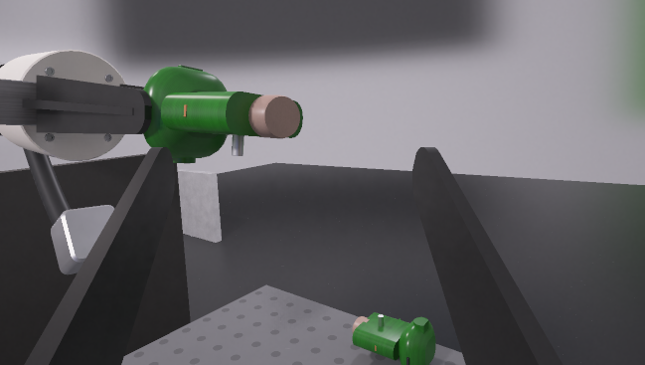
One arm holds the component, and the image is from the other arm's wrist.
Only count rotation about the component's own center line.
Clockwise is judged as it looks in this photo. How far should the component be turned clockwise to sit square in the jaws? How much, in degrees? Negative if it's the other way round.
-2

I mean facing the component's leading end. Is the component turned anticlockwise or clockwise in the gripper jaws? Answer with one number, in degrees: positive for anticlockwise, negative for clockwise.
-2
